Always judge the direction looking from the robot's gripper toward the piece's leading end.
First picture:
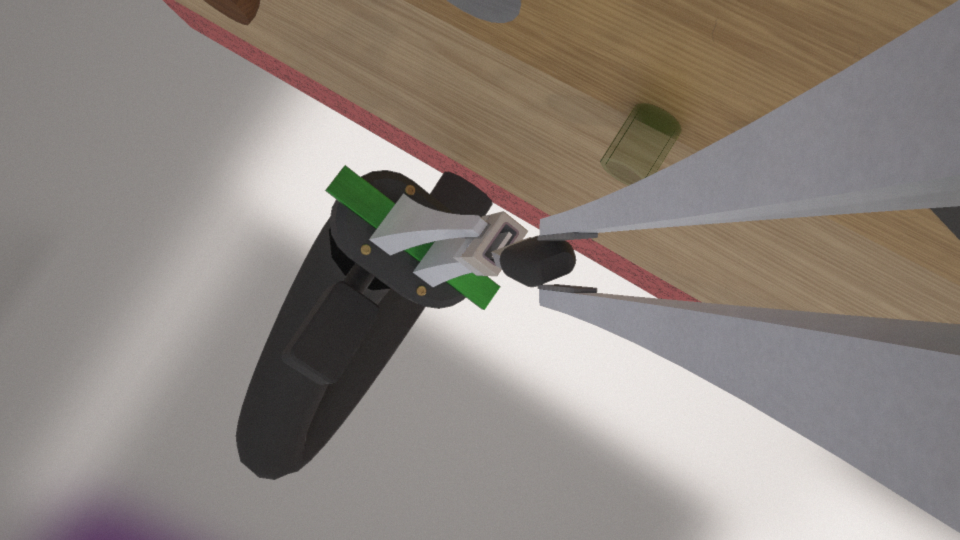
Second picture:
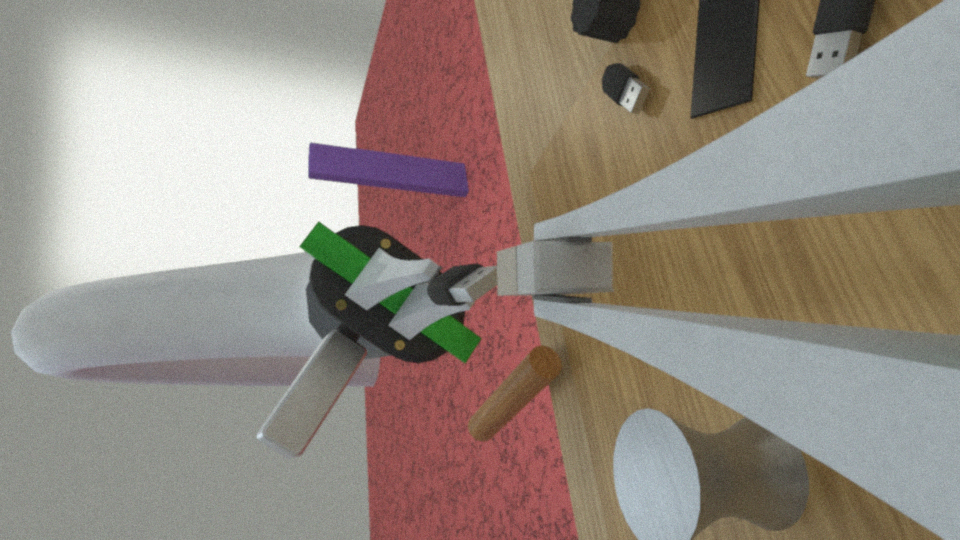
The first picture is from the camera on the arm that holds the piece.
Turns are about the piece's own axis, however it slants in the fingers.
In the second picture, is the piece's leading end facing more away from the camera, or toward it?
Toward
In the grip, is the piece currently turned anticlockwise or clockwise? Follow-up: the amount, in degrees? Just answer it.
Anticlockwise, 21°
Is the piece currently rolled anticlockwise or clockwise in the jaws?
Anticlockwise
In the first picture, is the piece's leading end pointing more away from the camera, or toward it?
Away
